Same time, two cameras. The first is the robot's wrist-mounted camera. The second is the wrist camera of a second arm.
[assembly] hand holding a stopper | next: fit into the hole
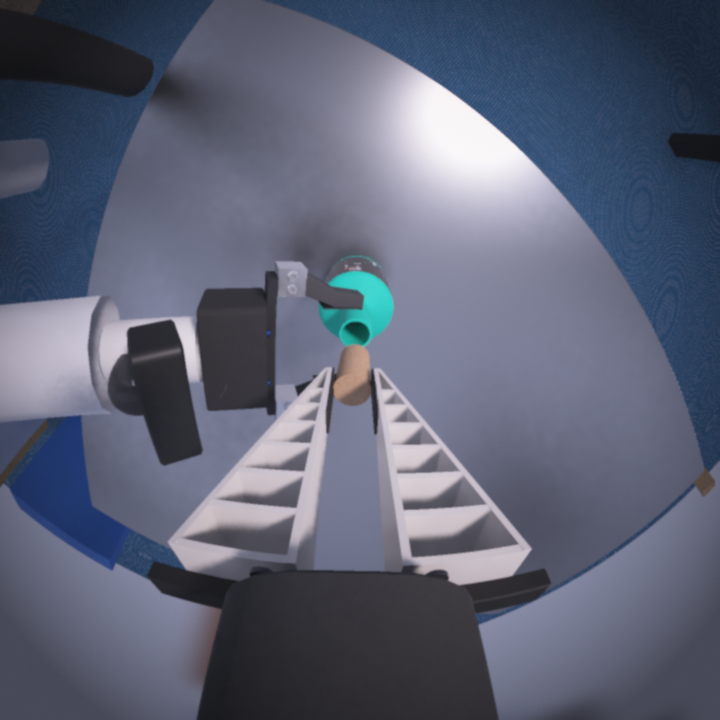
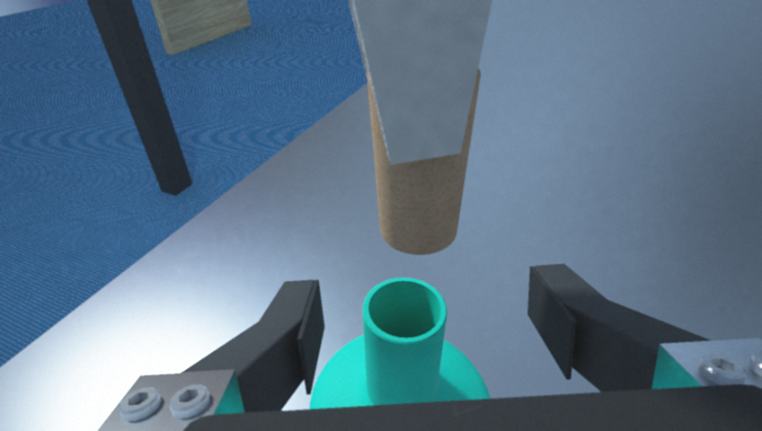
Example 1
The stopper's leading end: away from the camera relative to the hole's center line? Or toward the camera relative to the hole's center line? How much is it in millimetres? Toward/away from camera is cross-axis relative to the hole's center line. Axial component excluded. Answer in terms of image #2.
0.4 mm away
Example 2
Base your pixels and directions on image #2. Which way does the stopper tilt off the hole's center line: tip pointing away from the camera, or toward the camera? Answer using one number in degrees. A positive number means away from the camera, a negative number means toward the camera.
2
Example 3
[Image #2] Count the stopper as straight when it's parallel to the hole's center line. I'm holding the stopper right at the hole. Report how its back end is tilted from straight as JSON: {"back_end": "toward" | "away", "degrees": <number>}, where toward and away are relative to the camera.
{"back_end": "toward", "degrees": 2}
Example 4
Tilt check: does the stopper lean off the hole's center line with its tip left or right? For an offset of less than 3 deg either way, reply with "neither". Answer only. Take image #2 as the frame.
neither
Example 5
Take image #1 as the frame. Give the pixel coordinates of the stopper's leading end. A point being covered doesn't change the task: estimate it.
(355, 357)
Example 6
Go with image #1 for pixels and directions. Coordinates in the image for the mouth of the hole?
(355, 334)
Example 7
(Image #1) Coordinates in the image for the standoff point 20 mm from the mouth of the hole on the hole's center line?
(355, 347)
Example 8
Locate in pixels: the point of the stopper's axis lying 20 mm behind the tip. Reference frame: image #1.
(353, 373)
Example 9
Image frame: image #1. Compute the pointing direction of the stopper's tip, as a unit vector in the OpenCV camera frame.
[0.03, -0.48, 0.88]
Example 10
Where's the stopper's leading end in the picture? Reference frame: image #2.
(418, 227)
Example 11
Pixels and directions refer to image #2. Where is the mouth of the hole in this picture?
(404, 307)
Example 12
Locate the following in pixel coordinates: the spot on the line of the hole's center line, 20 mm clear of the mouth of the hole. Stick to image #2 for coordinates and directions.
(406, 254)
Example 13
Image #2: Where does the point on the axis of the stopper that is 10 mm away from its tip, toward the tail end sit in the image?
(419, 194)
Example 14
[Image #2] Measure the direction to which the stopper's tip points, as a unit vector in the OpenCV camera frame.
[0.03, 0.77, 0.64]
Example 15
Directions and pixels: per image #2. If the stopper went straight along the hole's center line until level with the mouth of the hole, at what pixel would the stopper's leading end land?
(413, 306)
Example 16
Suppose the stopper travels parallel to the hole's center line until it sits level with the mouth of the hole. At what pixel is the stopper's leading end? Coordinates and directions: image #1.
(355, 337)
